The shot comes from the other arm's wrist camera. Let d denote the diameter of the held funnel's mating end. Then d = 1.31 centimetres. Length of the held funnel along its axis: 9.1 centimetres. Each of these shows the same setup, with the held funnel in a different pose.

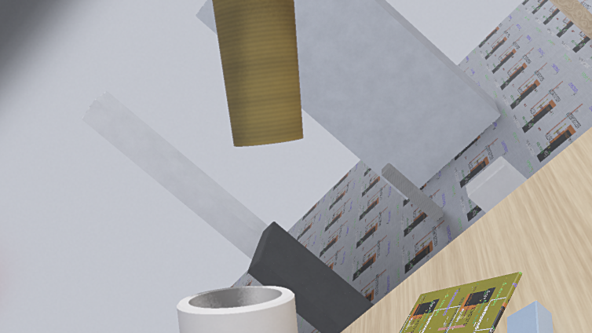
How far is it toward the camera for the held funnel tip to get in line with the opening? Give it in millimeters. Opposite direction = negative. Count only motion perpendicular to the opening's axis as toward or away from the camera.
-0.2
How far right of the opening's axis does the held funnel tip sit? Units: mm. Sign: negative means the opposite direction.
7.3
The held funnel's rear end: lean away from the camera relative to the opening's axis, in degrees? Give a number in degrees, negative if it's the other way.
-4.9
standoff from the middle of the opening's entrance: 23.2 mm

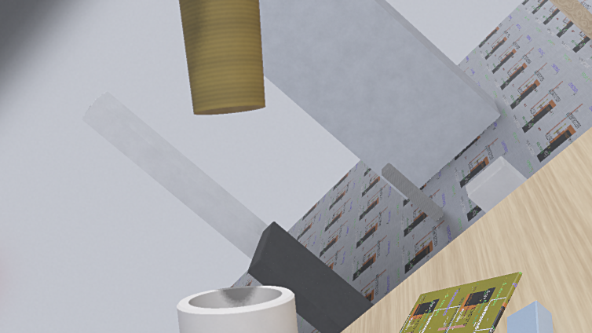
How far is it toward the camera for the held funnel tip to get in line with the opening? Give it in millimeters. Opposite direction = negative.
-3.5
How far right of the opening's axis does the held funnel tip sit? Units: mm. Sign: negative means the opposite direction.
1.9
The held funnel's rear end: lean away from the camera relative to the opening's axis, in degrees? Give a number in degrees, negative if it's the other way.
0.8
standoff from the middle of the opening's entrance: 28.2 mm

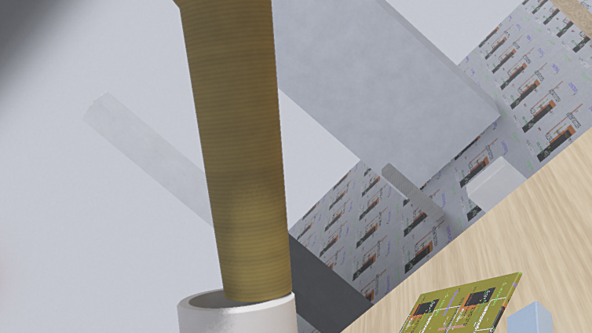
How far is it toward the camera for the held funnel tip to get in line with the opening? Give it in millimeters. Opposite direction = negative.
-0.2
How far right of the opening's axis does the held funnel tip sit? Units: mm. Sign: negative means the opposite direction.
3.6
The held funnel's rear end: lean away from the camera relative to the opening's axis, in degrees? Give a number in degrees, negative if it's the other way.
-5.4
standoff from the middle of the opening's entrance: 0.7 mm

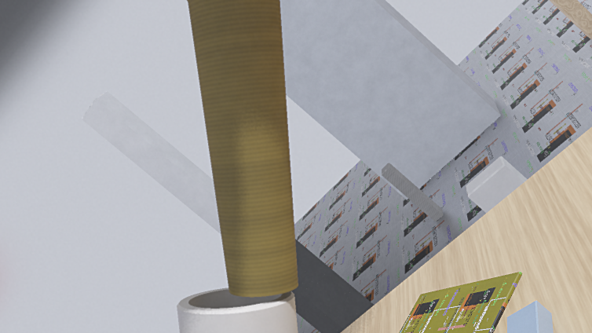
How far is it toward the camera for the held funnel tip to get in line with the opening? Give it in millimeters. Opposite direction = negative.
-1.7
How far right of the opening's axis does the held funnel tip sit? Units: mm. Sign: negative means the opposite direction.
4.5
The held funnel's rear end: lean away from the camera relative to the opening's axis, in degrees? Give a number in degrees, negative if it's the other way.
-2.7
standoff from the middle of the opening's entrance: 1.4 mm

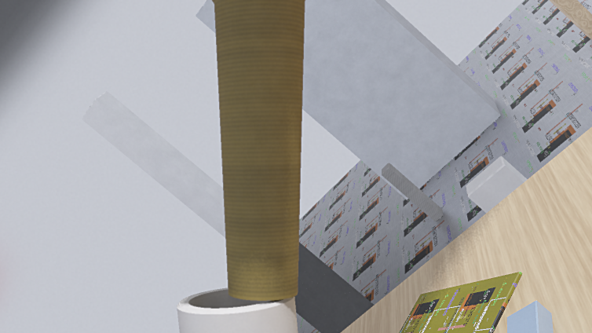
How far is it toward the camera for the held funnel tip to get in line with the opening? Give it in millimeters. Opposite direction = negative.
-1.8
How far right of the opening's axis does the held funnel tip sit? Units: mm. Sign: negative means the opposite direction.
4.3
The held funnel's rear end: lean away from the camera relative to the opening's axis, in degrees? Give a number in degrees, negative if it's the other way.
-0.6
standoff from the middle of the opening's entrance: 0.6 mm

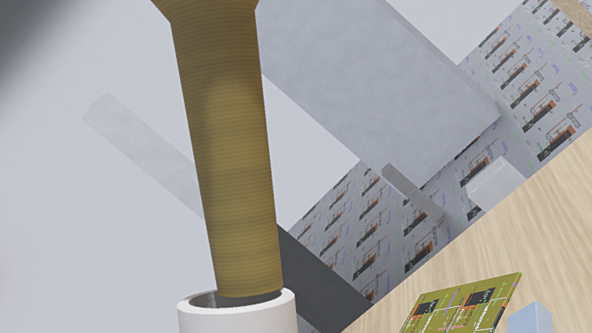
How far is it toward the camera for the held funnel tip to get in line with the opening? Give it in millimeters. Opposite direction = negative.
3.5
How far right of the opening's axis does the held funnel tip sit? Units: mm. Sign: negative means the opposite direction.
2.5
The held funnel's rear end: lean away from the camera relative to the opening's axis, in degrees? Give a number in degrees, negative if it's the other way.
-0.3
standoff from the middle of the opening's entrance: 0.4 mm

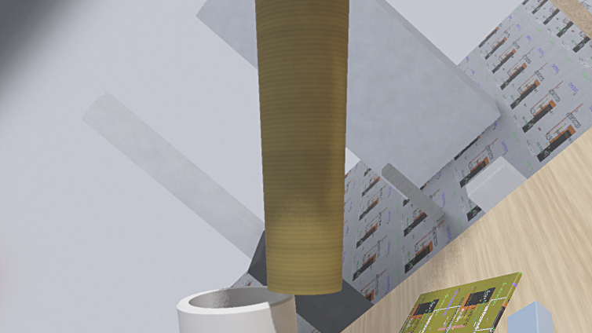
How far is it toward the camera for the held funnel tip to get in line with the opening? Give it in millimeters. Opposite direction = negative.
-7.4
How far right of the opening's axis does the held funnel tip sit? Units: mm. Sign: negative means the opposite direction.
10.3
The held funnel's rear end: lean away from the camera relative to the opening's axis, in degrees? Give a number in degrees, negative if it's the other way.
1.9
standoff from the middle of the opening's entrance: 1.8 mm

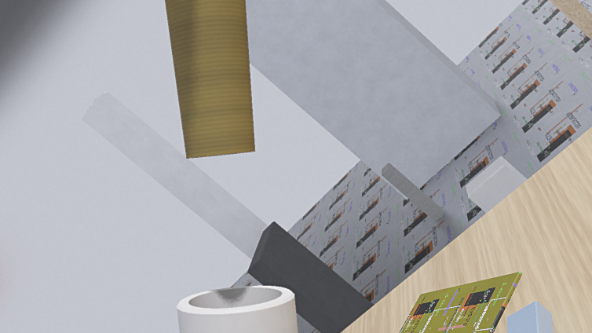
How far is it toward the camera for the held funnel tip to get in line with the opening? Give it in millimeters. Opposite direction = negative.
0.0
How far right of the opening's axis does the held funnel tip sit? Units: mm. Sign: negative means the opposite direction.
0.0
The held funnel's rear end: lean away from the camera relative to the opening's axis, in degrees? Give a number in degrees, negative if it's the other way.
0.0
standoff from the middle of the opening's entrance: 21.9 mm
